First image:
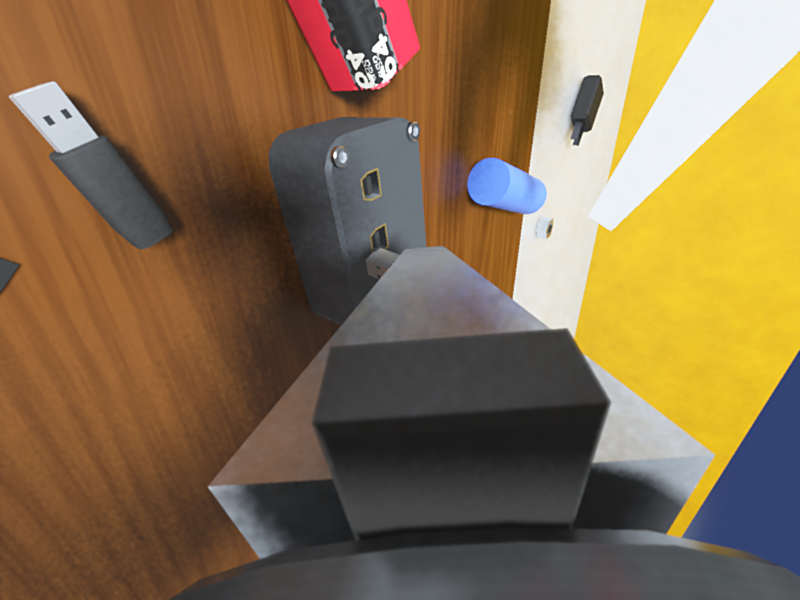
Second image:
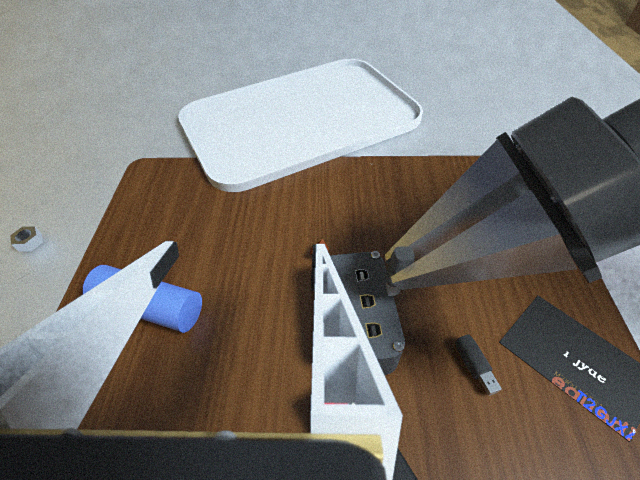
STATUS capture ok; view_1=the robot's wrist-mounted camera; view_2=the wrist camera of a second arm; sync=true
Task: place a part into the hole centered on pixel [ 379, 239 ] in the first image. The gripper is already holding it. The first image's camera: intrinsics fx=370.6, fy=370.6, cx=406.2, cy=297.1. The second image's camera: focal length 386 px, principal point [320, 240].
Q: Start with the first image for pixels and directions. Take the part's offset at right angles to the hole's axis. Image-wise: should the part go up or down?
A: Up

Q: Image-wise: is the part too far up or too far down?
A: Too far down

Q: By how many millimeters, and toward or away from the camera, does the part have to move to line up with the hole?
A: 12.6 mm away from the camera.
